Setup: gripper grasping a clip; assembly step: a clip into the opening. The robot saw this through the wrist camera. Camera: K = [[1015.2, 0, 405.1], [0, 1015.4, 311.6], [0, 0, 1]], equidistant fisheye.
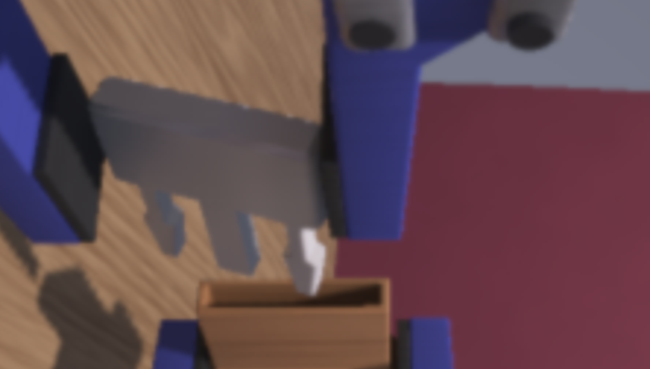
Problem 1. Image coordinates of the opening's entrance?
[292, 295]
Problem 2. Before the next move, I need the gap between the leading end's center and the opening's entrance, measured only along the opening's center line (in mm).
11.0 mm
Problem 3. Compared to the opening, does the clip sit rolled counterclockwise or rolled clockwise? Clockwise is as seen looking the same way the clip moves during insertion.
Clockwise
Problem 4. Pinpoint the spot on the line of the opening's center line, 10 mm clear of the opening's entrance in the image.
[286, 266]
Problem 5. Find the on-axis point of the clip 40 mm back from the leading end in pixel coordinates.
[201, 115]
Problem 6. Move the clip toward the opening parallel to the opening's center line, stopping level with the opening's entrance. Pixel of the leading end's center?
[248, 296]
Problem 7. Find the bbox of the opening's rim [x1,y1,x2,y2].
[202, 282, 382, 308]
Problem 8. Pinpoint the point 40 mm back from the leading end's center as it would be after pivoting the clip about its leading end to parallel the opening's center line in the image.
[204, 114]
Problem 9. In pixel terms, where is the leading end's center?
[240, 264]
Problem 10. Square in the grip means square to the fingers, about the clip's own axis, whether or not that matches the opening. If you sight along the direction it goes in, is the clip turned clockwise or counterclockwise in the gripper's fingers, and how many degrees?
Clockwise, 18 degrees
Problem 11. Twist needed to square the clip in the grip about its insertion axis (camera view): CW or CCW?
CCW
